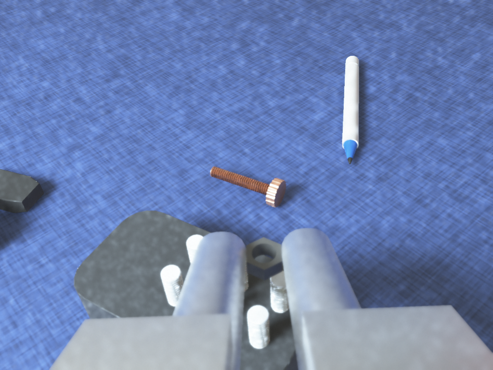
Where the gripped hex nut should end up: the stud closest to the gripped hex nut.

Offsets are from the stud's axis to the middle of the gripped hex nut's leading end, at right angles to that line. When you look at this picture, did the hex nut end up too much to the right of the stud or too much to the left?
left

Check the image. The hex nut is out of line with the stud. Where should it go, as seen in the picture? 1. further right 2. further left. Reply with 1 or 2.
1

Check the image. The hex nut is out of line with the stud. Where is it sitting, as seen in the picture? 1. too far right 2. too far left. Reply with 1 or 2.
2
